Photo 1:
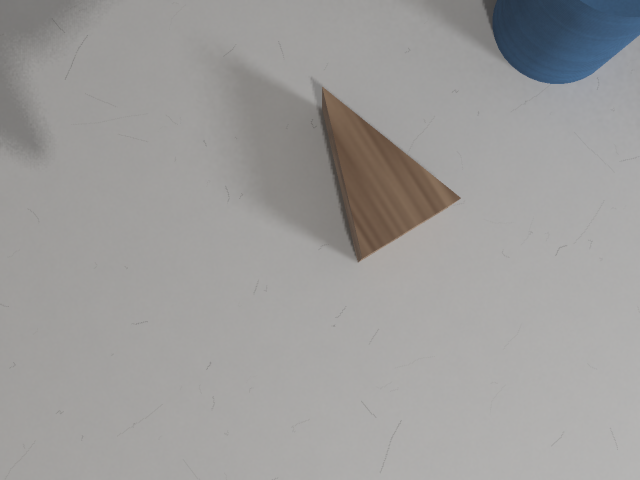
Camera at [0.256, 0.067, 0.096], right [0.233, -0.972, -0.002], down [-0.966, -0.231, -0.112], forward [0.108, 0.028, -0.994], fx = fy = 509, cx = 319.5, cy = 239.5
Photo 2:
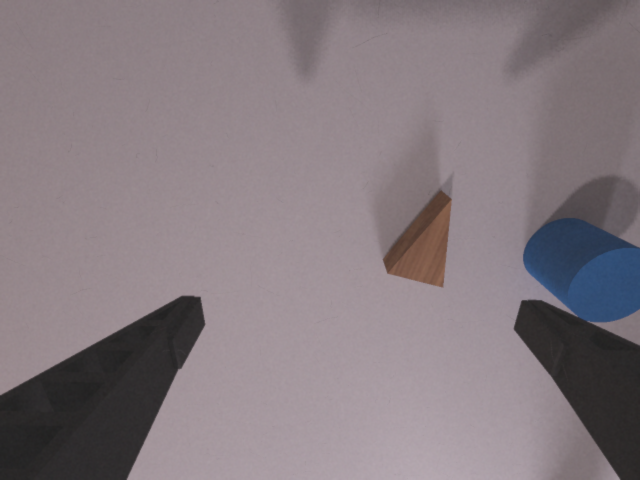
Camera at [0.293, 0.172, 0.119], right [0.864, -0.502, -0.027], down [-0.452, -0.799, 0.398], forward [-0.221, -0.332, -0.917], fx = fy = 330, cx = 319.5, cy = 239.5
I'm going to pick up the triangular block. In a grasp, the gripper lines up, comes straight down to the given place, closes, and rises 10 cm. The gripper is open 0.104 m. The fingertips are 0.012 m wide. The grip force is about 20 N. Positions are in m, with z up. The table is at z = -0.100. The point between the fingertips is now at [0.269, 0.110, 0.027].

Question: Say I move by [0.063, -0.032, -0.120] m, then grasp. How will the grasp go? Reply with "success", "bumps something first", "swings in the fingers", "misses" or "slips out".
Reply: success

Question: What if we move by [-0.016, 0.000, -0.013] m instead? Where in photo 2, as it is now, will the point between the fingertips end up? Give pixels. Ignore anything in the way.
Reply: [317, 308]

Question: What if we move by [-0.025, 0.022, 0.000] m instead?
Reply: [257, 294]

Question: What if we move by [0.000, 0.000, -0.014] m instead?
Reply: [355, 290]

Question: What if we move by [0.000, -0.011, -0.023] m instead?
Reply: [366, 298]
